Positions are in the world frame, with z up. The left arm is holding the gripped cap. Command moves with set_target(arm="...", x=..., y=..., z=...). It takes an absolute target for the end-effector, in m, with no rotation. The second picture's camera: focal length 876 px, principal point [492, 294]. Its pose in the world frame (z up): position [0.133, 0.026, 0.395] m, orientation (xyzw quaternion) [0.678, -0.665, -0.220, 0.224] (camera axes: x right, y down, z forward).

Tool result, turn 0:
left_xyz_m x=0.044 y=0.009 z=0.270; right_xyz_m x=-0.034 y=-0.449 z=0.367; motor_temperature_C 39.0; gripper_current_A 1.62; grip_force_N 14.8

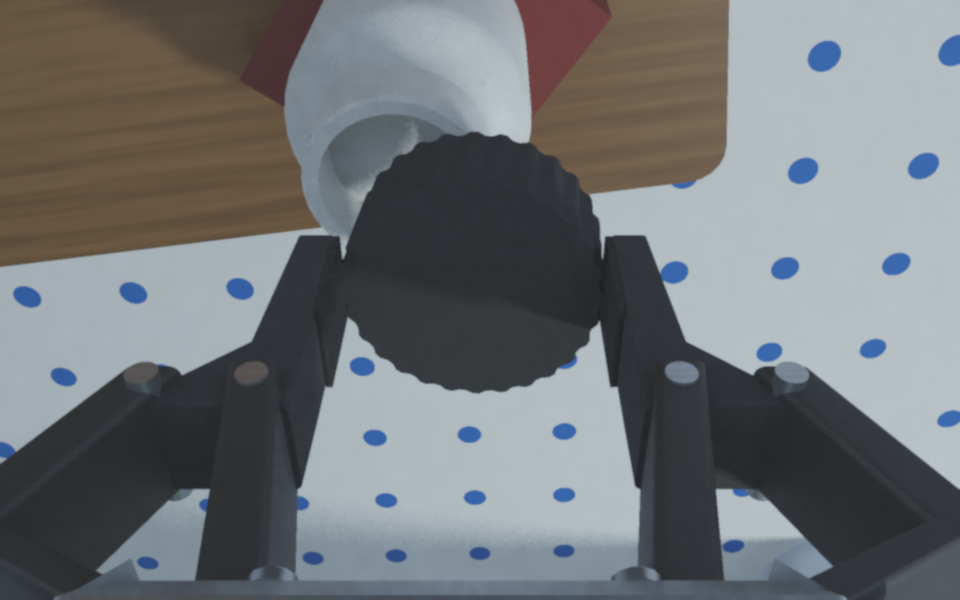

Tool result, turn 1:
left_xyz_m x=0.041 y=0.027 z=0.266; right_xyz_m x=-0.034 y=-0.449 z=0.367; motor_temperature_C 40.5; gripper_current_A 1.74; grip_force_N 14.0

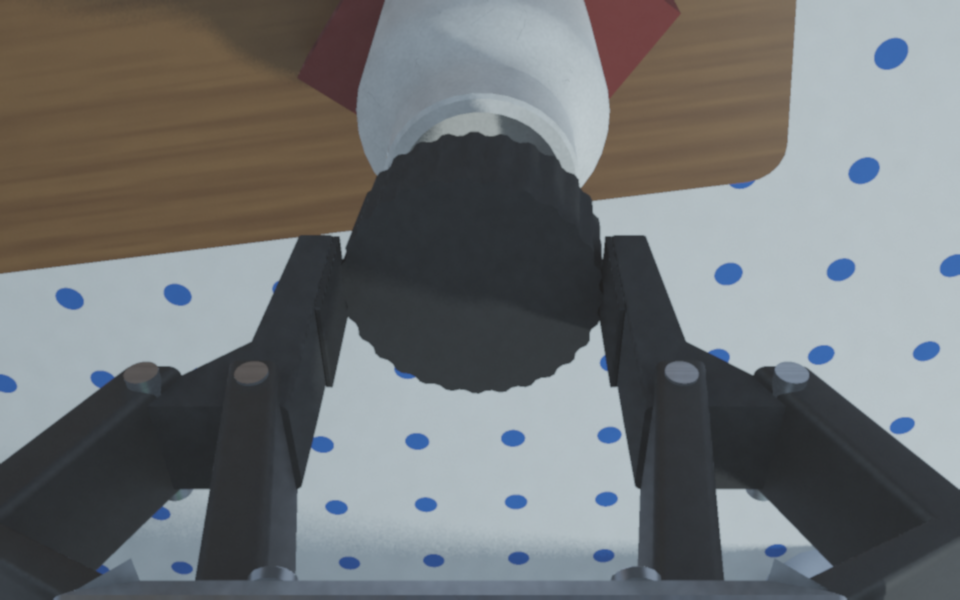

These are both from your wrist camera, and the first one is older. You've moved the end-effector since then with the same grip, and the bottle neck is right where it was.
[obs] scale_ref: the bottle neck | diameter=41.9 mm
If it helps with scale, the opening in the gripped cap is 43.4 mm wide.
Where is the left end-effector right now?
x=0.041 y=0.027 z=0.266
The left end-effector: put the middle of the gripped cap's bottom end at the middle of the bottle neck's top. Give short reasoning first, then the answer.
Now at x=0.041 y=0.027 z=0.266
Move by x=0.000 y=0.000 z=-0.021
x: 0.041 + 0.000 = 0.041
y: 0.027 + 0.000 = 0.027
z: 0.266 - 0.021 = 0.245
Answer: set_target(arm="left", x=0.041, y=0.027, z=0.245)
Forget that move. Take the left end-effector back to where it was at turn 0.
set_target(arm="left", x=0.044, y=0.009, z=0.270)
